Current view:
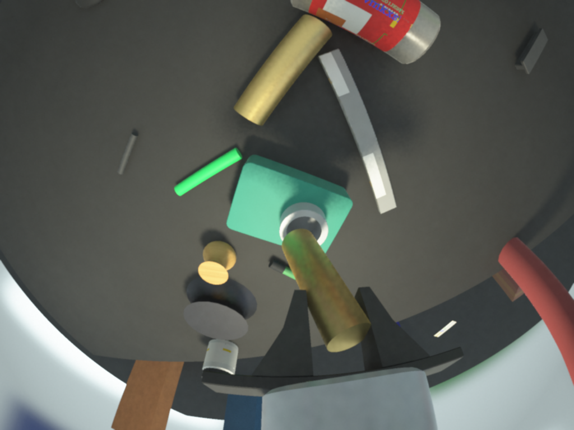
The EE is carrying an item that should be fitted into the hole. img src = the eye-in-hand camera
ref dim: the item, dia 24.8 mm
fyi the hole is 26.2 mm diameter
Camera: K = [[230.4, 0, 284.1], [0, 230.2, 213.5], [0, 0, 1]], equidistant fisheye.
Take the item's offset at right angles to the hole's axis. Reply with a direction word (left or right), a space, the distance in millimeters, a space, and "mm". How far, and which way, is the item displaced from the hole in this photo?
left 5.1 mm
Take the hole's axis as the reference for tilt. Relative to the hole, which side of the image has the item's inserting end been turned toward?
Left
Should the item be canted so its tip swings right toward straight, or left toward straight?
Right
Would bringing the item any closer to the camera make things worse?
No
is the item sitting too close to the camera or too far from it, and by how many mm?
too far from the camera, 6.1 mm
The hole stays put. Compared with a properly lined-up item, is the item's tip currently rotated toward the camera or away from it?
The tip is rotated 3° toward the camera.
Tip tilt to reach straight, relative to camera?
3° away from the camera.
